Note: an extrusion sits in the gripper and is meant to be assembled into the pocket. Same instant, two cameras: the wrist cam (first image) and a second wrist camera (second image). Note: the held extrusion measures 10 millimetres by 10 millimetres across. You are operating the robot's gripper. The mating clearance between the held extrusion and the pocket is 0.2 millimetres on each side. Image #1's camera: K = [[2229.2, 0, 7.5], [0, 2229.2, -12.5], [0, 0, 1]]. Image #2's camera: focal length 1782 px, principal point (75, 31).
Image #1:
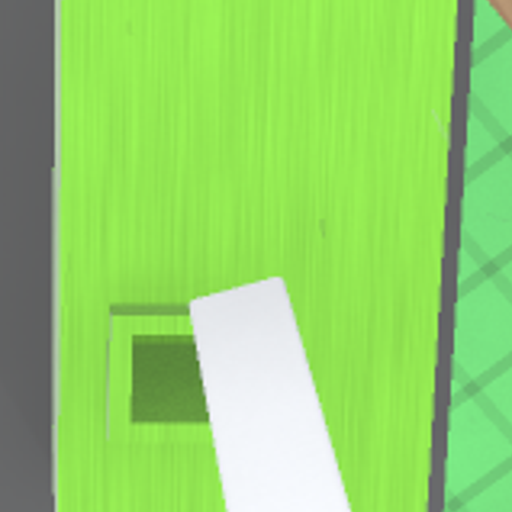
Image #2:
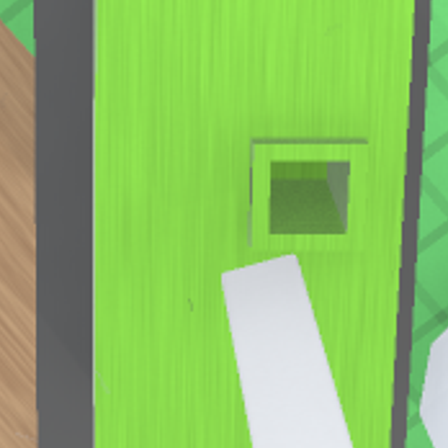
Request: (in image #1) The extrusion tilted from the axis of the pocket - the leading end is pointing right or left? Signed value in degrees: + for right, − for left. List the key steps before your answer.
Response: Leading end at (247, 331)
30 mm back along its center line: (282, 476)
If it were straight, that would be at (282, 476)
The difference has a component of 0.0 px left
At about 11.26 px/mm, that's 0.0 / 11.26 = 0.0 mm
Its back end leans asin(0.0 / 30) = 0° that way
Answer: 0
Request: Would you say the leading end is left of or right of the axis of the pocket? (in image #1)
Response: right
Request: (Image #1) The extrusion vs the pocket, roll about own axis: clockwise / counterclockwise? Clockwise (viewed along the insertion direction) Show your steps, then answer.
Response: Across its leading end, its midline runs from (200, 344) to (294, 318)
Matched to the pocket, that would run from (198, 331) to (296, 331)
So it's rolled about 17° counterclockwise
Answer: counterclockwise
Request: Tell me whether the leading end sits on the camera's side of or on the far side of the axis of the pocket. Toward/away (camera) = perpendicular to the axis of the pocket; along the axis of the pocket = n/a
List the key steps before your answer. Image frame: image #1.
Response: Image #1: leading end at (247, 331), pocket at (179, 379)
Image #2: leading end at (267, 298), pocket at (309, 198)
Let g be the gap along the axis, d the offset away from image #1's camera, and s the offset to the right in image #1
s ≈ 7.9 mm
In image #1 it looks -3.7 mm out along the axis: 0.45 g + 0.89 d - 0.03 s = -3.7
In image #2 it looks 10.4 mm out along the axis: 0.39 g - 0.91 d - 0.12 s = 10.4
Solving: g = 9.2 mm, d = -8.5 mm
Answer: camera's side
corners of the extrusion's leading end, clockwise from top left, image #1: (187, 301), (282, 275), (307, 361), (213, 387)
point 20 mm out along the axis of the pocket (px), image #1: (194, 470)
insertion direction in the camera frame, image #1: [0.00, -0.28, 0.96]
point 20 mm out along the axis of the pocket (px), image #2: (329, 260)
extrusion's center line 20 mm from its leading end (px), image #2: (285, 371)
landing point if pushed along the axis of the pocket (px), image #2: (260, 268)
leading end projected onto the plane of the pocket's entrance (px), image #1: (238, 293)
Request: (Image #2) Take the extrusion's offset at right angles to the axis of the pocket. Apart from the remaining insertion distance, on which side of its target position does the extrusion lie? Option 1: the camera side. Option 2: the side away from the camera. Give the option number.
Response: 2
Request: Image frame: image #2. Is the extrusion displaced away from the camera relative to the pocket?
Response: Yes
